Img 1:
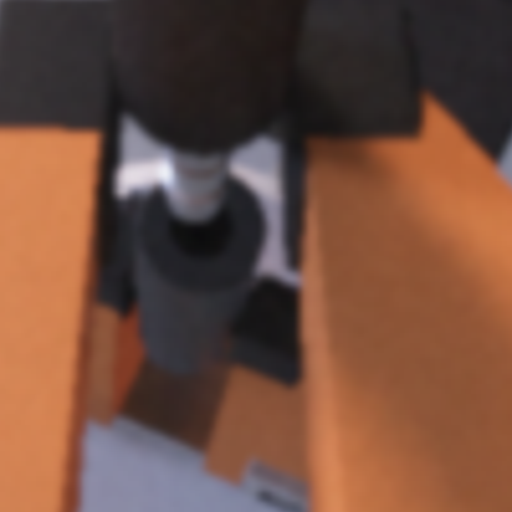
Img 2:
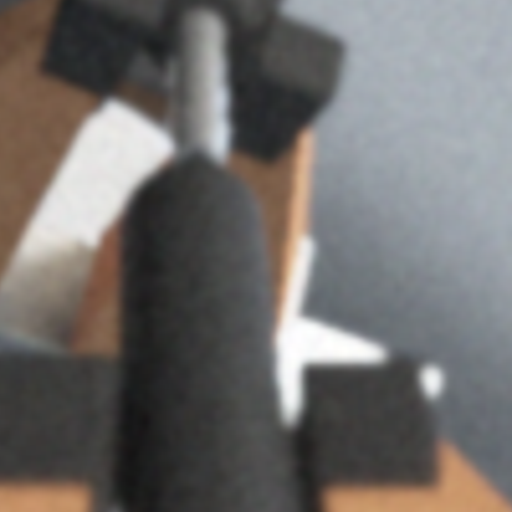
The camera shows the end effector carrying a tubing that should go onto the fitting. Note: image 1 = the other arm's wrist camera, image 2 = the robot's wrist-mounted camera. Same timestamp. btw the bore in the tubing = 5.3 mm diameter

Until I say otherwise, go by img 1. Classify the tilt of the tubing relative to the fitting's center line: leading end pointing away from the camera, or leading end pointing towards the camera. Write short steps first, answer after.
Leading end at (202, 227)
50 mm back along its center line: (186, 322)
If it were straight, that would be at (191, 344)
The difference has a component of 21.2 px away from the camera
At about 8.98 px/mm, that's 21.2 / 8.98 = 2.4 mm
Its rear end leans asin(2.4 / 50) = 3° that way, so its leading end points towards the camera
=> towards
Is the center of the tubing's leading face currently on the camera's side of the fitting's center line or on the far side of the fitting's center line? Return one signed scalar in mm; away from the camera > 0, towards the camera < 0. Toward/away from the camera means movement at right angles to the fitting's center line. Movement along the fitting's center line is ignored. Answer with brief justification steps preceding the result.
Leading end at (202, 227), fitting at (194, 195)
Gap along the axis ≈ 10.5 mm
Pushed straight on, it lands at (205, 191)
Its miss has a component of 5.1 px away from the camera
Scale that way ≈ 12.95 px/mm
Offset = 5.1 / 12.95 = 0.4 mm
=> +0.4
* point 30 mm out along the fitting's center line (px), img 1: (188, 285)
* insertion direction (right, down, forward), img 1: [0.05, -0.27, -0.96]
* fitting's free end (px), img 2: (197, 165)
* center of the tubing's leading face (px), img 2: (190, 223)
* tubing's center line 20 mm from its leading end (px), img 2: (199, 365)
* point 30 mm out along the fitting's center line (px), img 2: (198, 380)
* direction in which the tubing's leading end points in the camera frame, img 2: [-0.06, -0.60, 0.80]
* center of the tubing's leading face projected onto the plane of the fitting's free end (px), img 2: (190, 158)
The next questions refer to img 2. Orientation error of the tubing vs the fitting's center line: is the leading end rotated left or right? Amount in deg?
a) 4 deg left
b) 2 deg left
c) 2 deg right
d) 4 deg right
b
